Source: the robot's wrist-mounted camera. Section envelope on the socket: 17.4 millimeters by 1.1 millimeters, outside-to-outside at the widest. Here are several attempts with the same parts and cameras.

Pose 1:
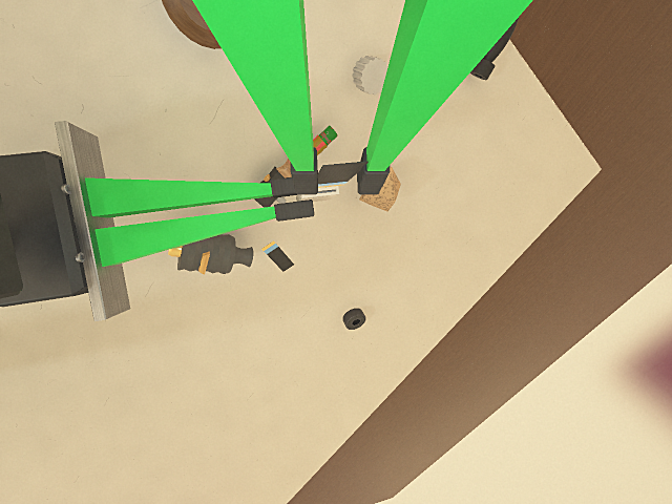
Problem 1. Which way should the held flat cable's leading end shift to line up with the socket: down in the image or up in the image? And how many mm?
Up, 0.1 mm
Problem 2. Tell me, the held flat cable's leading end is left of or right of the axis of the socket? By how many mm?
Left, 0.2 mm
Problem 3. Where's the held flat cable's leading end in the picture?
[326, 186]
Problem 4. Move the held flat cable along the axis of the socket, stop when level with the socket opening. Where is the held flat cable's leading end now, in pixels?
[320, 192]
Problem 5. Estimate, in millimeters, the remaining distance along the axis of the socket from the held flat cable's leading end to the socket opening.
Hard to tell when looking along the axis: probably 2 to 19 mm. A side view would help.

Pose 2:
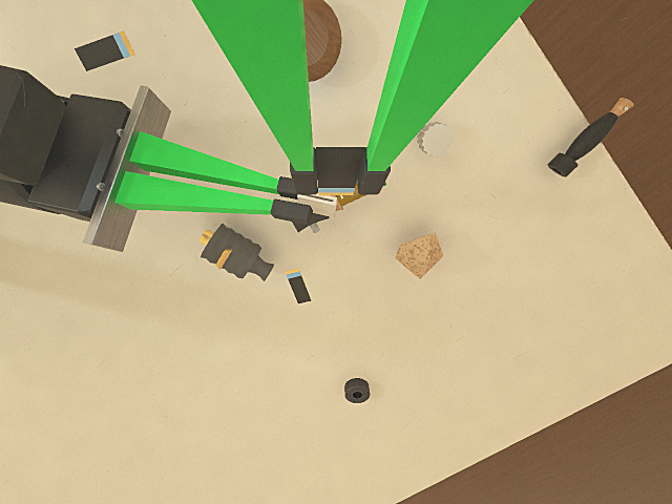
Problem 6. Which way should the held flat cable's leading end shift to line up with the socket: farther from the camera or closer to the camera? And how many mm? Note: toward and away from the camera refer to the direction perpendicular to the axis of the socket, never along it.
Farther, 3.2 mm
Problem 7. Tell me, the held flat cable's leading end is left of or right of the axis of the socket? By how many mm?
Right, 9.5 mm
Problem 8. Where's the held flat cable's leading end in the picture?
[335, 195]
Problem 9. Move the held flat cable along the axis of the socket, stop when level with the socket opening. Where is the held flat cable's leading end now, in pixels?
[335, 203]
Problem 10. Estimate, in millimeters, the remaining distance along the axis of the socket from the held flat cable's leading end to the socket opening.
12.7 mm

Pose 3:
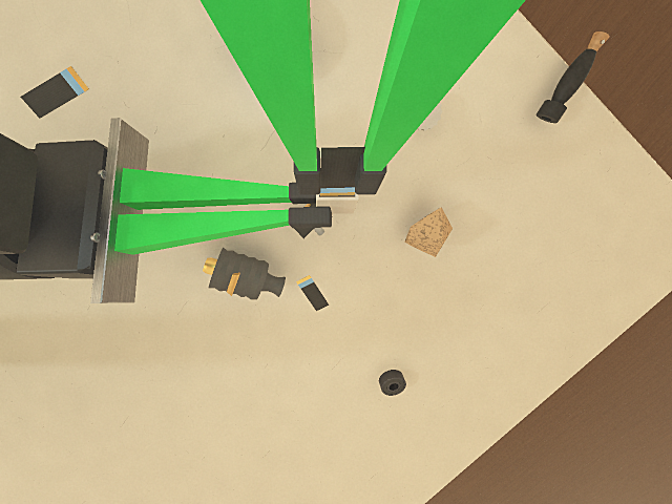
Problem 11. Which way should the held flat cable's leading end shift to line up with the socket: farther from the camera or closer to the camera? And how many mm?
Closer, 0.1 mm
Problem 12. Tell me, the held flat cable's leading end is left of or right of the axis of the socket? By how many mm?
0.0 mm
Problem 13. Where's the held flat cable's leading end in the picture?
[337, 195]
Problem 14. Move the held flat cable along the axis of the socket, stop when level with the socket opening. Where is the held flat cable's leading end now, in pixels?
[337, 195]
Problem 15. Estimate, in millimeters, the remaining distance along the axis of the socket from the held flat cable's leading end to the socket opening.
0.3 mm

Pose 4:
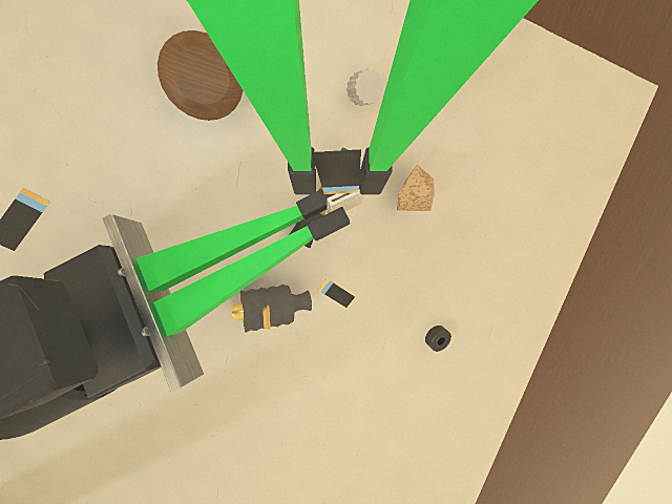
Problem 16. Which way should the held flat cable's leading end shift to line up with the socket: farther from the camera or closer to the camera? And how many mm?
Farther, 2.6 mm
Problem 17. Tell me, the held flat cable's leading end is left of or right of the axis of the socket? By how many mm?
Left, 2.9 mm
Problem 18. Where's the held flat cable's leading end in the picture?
[341, 193]
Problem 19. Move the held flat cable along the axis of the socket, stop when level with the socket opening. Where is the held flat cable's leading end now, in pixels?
[340, 197]
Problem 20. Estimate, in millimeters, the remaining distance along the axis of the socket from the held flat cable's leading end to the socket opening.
6.6 mm

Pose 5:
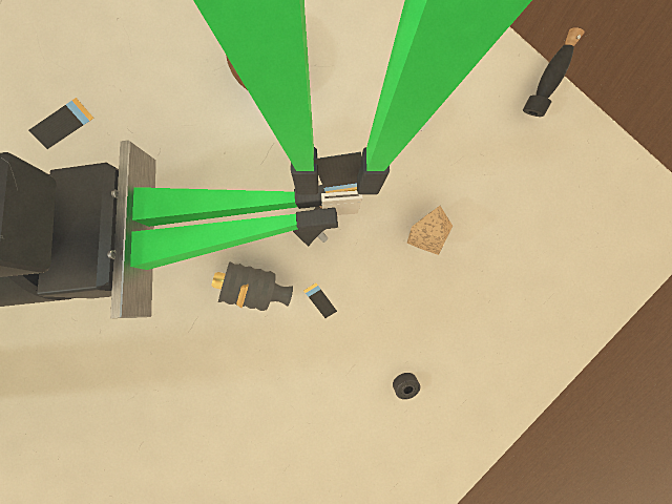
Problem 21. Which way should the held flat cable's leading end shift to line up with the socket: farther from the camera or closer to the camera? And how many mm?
0.0 mm
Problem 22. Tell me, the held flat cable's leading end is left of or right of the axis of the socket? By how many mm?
Right, 0.1 mm
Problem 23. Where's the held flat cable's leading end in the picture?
[342, 190]
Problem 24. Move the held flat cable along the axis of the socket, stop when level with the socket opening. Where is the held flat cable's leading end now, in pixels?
[342, 195]
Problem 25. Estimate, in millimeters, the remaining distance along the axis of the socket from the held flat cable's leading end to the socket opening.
6.9 mm

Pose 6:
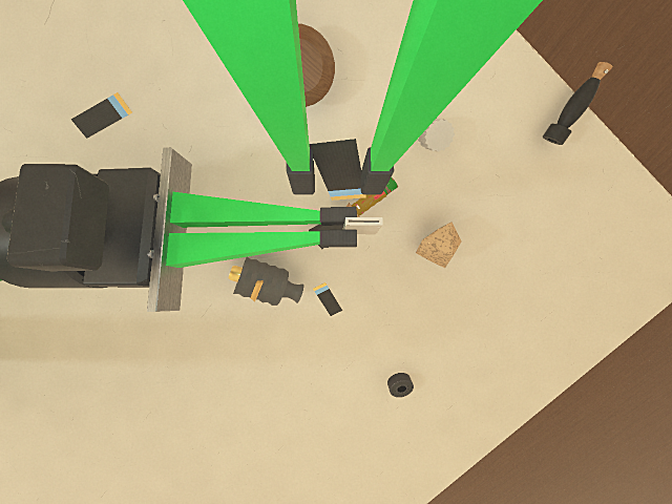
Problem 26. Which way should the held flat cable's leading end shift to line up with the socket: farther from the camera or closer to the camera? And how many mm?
Closer, 1.6 mm
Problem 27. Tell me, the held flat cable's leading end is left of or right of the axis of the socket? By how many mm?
Left, 11.5 mm
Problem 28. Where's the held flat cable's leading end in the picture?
[348, 198]
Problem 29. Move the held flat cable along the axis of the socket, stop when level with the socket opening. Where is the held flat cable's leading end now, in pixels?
[345, 211]
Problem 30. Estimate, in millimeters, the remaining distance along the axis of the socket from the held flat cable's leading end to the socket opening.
21.9 mm

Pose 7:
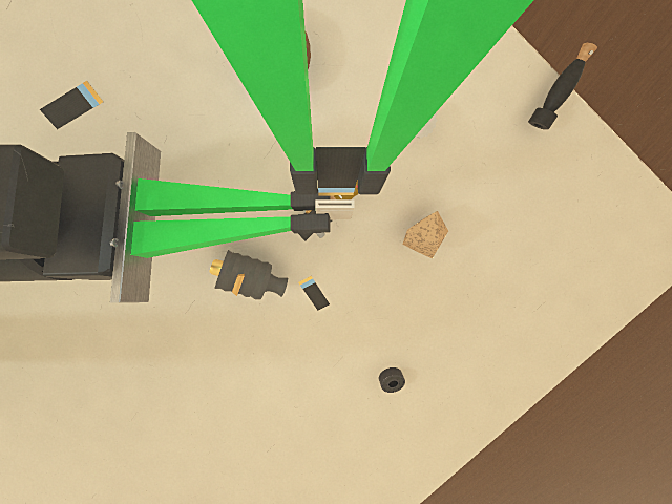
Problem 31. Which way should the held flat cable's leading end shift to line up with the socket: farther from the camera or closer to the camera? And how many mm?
0.0 mm
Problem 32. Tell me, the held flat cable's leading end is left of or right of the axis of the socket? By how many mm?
0.0 mm
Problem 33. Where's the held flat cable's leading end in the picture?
[335, 195]
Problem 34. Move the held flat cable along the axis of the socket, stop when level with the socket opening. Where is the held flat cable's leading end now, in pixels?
[334, 203]
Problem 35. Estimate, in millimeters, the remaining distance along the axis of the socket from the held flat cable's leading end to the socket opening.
13.7 mm
